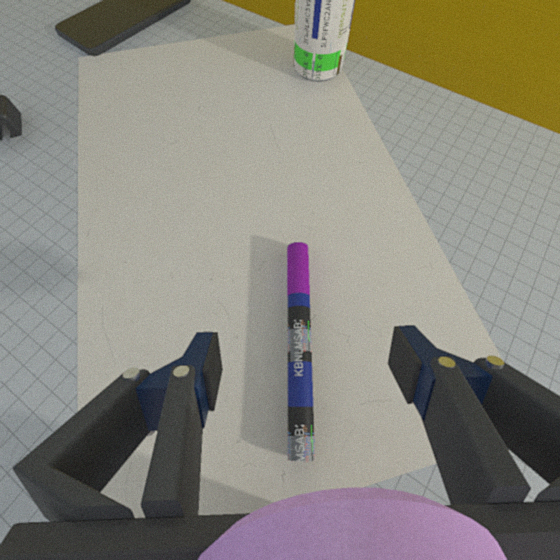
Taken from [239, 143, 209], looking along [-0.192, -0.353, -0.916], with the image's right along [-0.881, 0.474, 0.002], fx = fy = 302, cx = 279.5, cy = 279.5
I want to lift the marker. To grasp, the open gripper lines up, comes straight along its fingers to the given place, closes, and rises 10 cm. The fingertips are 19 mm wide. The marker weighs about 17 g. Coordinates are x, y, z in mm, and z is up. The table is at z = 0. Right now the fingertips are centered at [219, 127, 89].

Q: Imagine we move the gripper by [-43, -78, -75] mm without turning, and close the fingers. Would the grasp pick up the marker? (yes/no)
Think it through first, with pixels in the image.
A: Open fingertips: [249, 247] and [339, 245]
Their height above the table: 14 mm
Way in: clear.
The fingers overlap it by 14 mm from their tips.
Width at the pads: 15 mm
Once gripped, the pads press on it head-on.
Weight: about 17 g
Center of mass: [299, 338]
The pads can hold that.
Answer: yes
